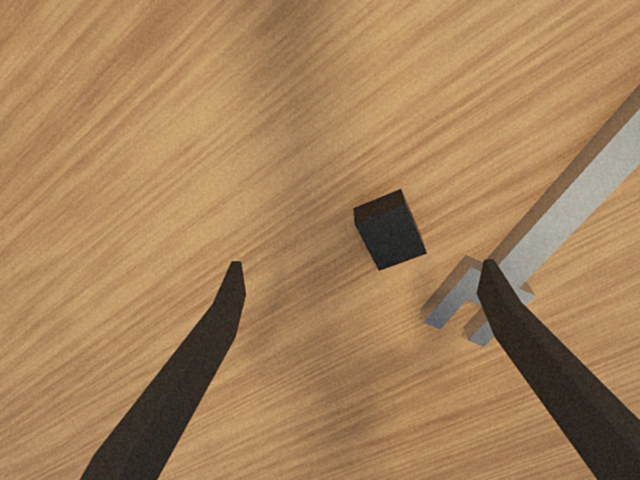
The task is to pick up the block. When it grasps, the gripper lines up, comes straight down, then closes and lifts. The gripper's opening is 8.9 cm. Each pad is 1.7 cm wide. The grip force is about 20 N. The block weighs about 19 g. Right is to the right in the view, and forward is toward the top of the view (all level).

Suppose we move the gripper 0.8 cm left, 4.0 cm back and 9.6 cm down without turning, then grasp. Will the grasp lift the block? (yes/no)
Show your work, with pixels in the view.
Open fingertips: (262, 230) and (409, 229)
Their height above the table: 0.8 cm
Way in: a finger hits the block at (412, 251).
Answer: no

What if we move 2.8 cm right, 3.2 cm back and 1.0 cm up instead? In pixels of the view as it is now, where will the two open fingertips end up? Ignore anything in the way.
(316, 357) and (540, 357)

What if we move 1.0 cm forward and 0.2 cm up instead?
(240, 262) and (487, 260)

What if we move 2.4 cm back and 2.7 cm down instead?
(258, 283) and (453, 282)

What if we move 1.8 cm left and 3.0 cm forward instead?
(184, 208) and (444, 206)

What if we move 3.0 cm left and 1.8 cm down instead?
(178, 250) and (393, 248)

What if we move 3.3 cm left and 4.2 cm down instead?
(188, 220) and (382, 218)

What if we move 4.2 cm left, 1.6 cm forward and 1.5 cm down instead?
(139, 220) and (367, 218)

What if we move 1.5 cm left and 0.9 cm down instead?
(209, 264) and (434, 262)
